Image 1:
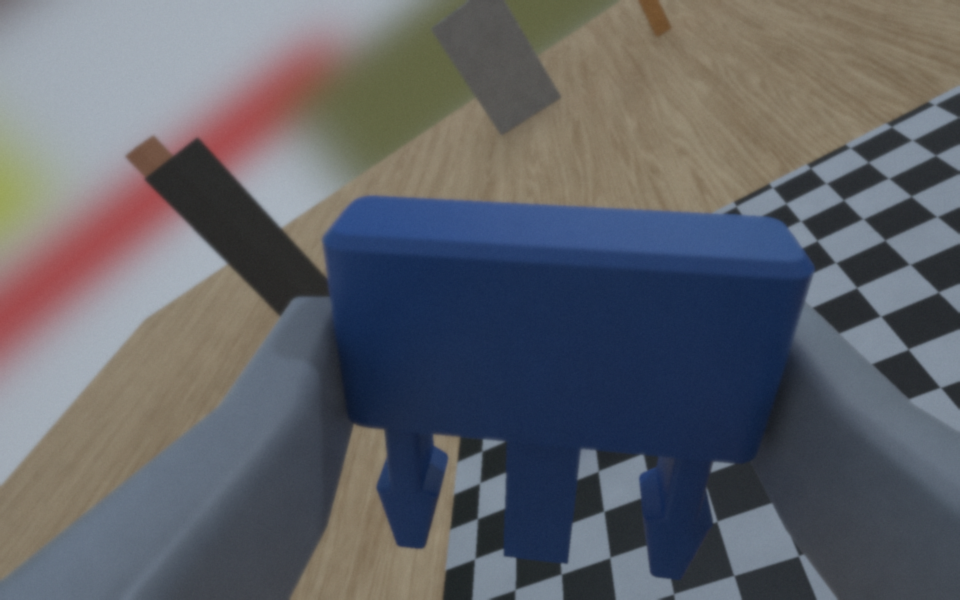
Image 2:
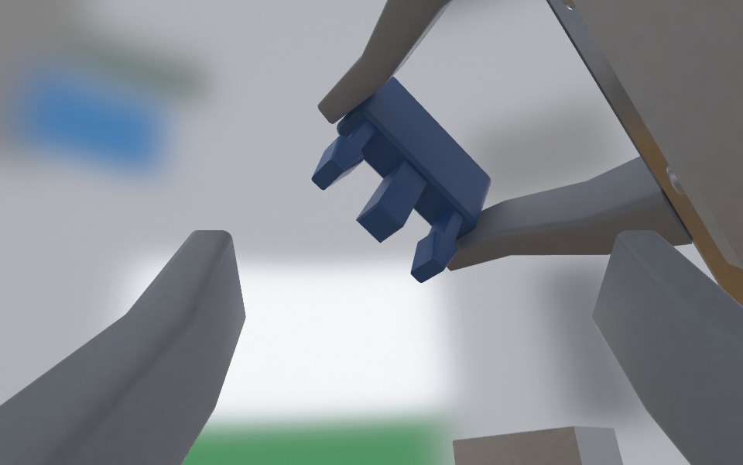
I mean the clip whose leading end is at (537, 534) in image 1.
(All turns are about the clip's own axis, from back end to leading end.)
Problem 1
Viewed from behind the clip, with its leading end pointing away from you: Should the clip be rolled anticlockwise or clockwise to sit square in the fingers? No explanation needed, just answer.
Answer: Anticlockwise
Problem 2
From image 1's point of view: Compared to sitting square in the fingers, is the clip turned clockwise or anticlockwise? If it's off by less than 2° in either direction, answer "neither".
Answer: Clockwise
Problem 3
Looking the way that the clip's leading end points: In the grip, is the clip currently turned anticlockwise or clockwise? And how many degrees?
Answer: Clockwise, 8°
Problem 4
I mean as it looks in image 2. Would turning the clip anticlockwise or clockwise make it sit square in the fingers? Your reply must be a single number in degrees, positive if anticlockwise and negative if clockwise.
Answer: -8
